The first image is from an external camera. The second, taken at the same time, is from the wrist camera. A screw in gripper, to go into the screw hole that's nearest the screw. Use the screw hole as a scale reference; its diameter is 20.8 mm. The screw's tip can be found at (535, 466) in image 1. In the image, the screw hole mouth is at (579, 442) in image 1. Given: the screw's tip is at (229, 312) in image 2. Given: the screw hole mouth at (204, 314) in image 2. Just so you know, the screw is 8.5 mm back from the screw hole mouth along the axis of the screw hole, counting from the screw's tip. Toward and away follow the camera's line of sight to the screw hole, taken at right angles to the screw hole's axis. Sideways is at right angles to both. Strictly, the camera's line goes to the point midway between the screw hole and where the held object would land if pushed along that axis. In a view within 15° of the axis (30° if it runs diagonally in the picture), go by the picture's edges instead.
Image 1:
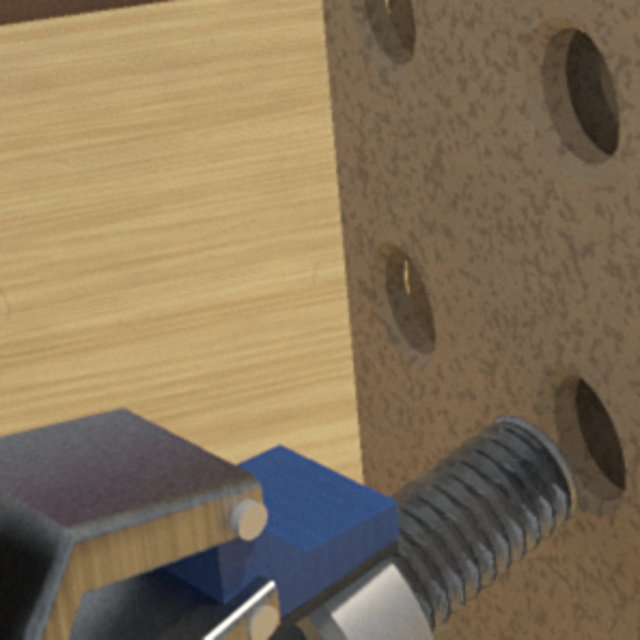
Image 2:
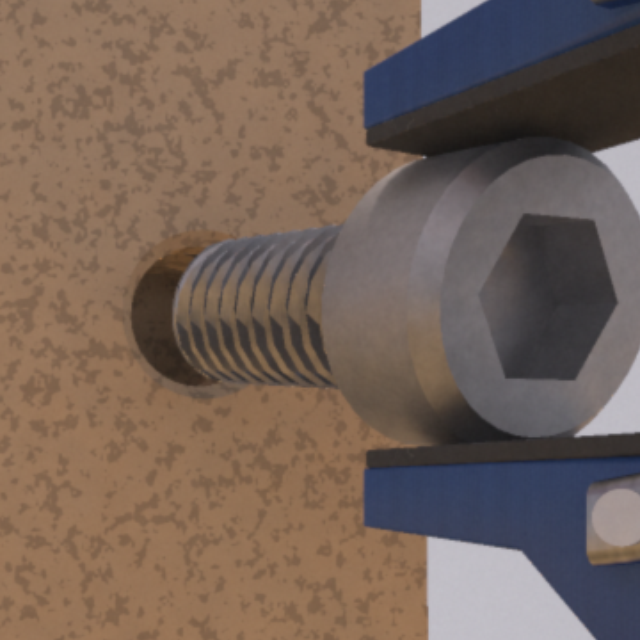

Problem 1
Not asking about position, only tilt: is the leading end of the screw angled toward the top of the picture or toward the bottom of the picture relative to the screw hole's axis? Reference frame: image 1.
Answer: up
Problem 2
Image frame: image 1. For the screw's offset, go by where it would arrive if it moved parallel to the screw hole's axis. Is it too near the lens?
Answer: No
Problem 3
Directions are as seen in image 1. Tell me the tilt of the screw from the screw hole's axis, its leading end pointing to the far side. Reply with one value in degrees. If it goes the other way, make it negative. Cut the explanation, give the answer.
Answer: 5
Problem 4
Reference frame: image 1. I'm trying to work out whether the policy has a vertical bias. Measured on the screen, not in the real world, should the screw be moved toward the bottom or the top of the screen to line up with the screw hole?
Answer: Top
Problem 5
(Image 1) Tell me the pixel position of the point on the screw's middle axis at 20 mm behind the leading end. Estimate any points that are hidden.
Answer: (445, 537)
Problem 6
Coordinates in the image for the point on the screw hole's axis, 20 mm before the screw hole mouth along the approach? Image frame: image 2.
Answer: (267, 286)
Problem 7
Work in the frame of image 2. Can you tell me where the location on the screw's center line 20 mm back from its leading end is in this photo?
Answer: (331, 308)
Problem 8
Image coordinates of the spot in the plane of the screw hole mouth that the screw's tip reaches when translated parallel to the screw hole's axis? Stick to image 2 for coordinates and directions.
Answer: (204, 323)
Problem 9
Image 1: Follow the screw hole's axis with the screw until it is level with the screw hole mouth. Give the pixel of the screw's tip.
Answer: (580, 449)
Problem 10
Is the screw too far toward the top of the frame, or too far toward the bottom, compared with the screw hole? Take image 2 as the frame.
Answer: Too far toward the bottom
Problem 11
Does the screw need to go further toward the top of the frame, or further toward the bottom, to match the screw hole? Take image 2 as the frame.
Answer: Further toward the top
